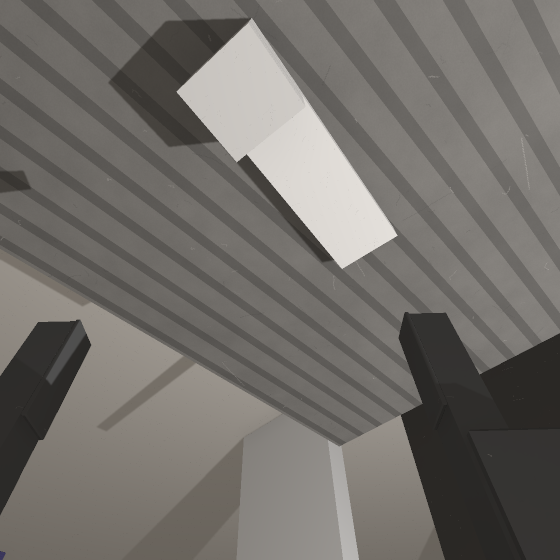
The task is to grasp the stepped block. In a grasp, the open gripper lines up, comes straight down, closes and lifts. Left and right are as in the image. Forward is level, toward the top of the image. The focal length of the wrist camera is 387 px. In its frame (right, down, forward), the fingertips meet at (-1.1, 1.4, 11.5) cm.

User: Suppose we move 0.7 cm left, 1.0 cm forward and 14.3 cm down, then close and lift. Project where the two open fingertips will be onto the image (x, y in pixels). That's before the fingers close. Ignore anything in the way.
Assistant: (164, 144) and (325, 141)

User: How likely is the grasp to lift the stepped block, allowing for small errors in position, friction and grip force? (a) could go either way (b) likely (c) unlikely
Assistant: c

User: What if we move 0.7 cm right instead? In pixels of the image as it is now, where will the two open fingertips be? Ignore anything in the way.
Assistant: (110, 331) and (424, 324)

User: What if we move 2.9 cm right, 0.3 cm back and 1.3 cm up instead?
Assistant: (179, 372) and (518, 363)
